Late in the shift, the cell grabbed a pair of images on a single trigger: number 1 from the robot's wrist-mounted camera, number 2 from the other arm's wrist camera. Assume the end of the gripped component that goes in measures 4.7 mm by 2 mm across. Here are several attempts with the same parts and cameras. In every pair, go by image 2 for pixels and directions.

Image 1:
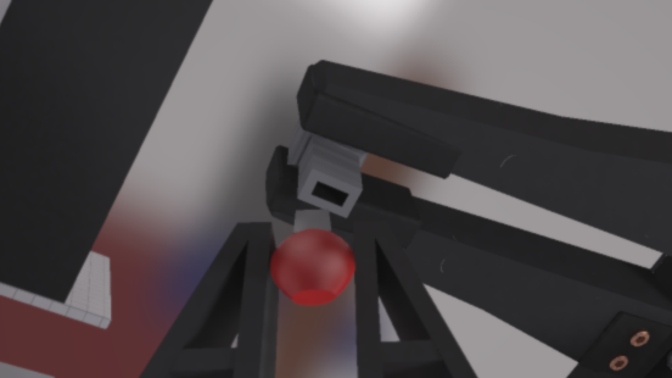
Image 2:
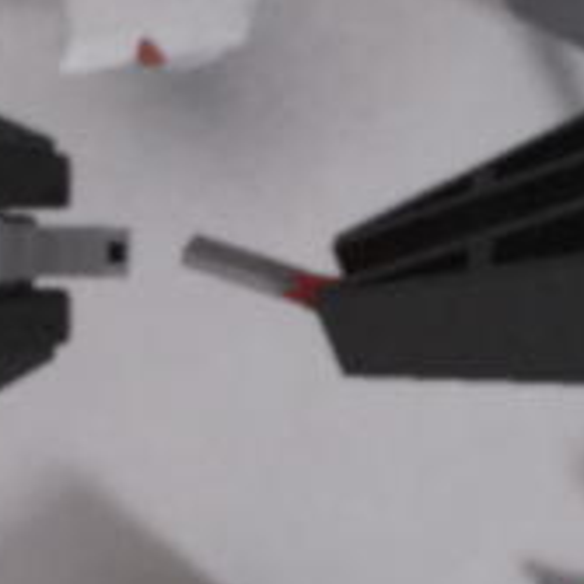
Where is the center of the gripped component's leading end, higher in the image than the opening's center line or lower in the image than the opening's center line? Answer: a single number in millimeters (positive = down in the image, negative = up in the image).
-0.6
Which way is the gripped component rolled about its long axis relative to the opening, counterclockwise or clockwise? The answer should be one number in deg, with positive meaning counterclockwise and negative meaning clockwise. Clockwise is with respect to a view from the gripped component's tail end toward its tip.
27
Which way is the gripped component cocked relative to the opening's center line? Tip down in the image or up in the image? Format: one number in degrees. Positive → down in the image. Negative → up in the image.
-18
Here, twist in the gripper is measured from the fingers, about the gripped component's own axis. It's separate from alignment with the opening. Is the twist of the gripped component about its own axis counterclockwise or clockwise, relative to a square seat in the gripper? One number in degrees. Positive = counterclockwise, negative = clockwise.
1
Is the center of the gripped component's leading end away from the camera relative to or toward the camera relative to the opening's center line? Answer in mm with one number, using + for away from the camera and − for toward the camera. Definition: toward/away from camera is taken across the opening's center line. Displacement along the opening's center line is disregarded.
2.6
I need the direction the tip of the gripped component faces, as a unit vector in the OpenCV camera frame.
[-0.95, -0.31, 0.08]
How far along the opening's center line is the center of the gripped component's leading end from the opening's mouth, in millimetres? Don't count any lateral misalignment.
7.3 mm

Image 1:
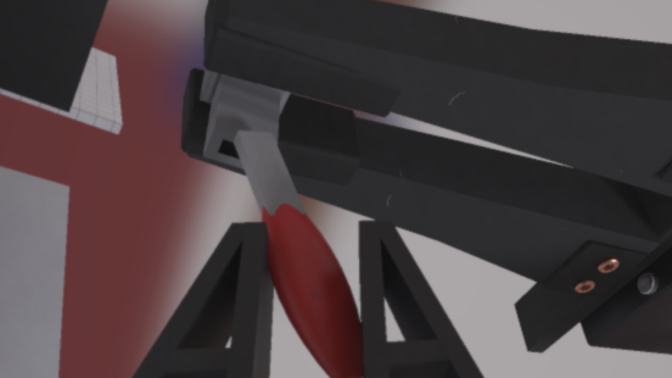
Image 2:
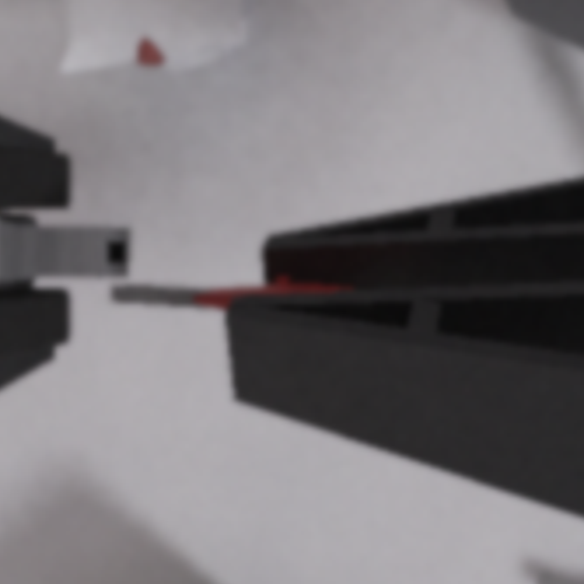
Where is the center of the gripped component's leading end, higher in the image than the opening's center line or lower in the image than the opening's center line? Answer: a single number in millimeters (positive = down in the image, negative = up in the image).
4.4
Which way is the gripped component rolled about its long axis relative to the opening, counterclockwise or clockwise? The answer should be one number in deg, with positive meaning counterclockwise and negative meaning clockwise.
1
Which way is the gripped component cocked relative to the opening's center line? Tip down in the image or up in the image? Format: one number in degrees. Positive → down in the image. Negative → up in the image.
-1
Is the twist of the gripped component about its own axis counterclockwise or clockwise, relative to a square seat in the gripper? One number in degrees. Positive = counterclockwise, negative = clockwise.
-26
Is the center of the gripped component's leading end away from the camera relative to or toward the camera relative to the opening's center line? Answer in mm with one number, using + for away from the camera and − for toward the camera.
-0.3
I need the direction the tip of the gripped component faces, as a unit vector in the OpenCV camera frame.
[-0.84, 0.00, 0.54]
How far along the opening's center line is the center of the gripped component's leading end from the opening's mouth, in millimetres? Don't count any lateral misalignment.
1.2 mm
